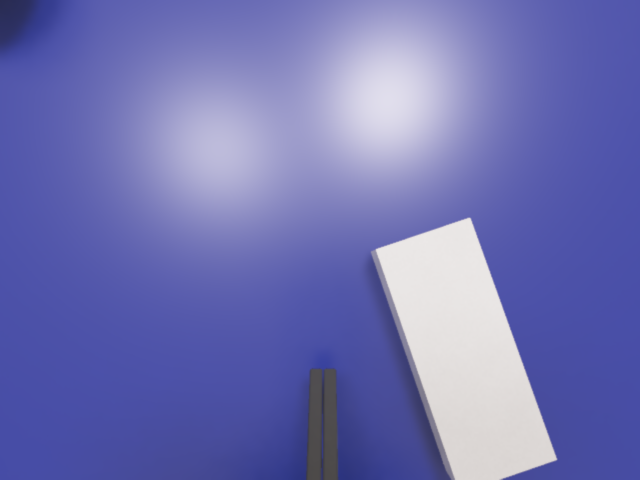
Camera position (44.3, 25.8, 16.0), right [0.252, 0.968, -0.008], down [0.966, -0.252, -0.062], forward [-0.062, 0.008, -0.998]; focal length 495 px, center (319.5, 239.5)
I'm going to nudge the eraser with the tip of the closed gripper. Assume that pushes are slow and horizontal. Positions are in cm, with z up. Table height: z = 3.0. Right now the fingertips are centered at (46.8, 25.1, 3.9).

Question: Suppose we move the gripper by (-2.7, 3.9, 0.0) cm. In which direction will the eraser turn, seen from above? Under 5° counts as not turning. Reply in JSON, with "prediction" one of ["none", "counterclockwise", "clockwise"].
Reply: {"prediction": "clockwise"}
